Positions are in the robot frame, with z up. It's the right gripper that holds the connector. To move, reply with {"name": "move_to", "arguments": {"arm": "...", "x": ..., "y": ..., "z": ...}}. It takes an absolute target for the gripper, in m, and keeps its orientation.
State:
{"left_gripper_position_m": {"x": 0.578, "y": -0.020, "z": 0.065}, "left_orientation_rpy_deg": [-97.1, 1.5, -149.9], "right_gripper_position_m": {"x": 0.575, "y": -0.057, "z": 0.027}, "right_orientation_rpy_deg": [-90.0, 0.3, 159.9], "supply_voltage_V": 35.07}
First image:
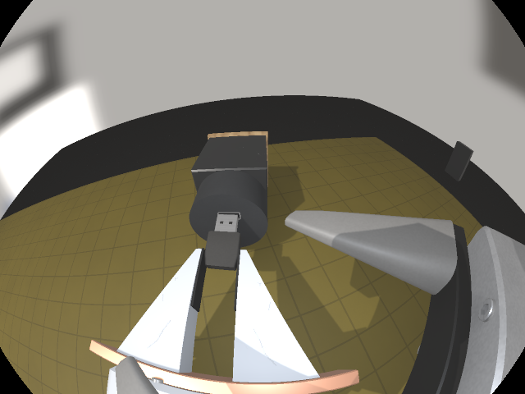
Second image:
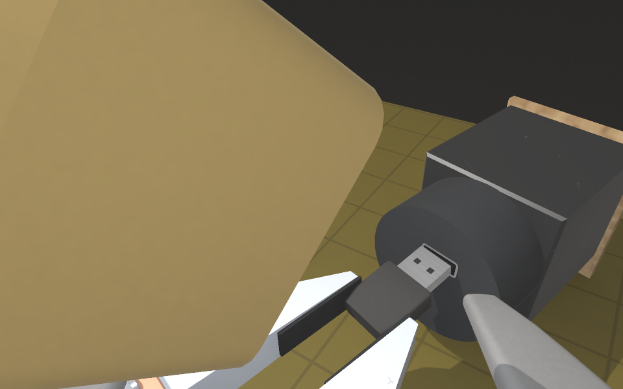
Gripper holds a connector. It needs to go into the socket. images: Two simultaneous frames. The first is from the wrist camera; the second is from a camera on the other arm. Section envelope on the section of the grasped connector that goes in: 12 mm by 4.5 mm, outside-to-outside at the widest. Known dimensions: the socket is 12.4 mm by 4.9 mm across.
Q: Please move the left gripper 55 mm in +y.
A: {"name": "move_to", "arguments": {"arm": "left", "x": 0.578, "y": 0.035, "z": 0.065}}
